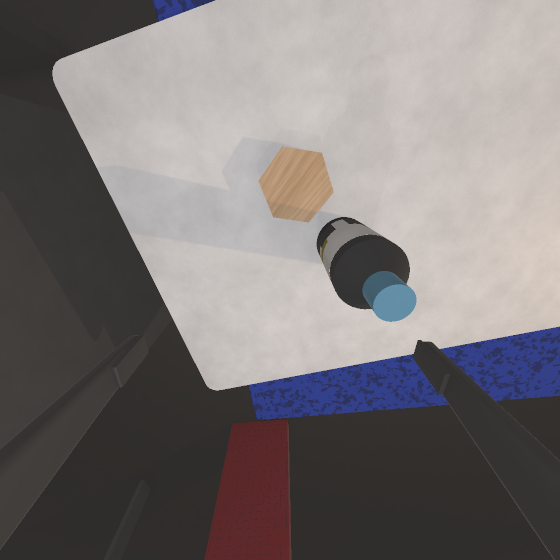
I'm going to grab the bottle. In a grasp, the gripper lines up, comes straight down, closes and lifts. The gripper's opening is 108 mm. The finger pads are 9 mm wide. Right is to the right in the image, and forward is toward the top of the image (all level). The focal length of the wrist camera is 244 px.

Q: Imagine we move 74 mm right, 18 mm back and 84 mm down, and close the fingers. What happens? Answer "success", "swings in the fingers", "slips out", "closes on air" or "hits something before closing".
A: success

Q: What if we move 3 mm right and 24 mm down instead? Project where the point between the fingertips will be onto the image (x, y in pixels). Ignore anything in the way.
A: (287, 314)

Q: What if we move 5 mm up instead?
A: (280, 355)
